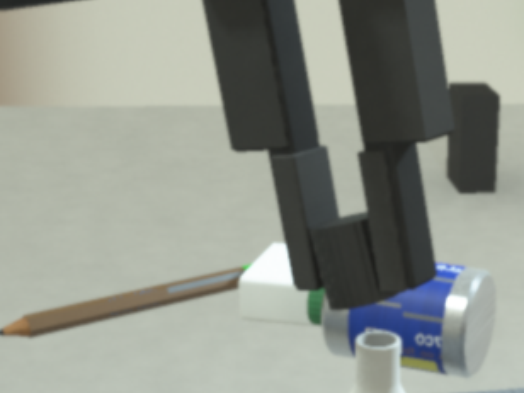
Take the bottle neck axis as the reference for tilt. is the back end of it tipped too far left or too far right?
left
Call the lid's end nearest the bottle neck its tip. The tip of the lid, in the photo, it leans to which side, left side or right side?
right
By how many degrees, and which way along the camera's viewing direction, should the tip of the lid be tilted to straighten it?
12° away from the camera
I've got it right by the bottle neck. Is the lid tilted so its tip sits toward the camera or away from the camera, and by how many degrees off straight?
Tip toward the camera, 12°
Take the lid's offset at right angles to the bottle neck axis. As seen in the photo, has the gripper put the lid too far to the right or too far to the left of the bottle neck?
It has put it too far to the left.
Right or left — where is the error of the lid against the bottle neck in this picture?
Left
